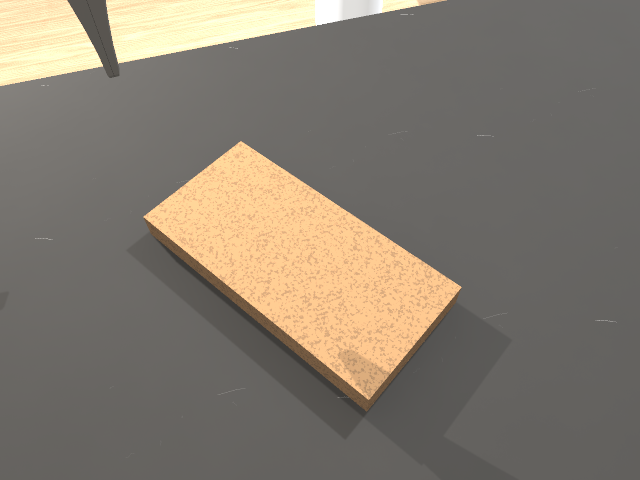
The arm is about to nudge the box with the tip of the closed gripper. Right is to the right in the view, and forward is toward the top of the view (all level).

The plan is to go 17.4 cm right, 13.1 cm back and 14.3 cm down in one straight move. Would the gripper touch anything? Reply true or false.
true
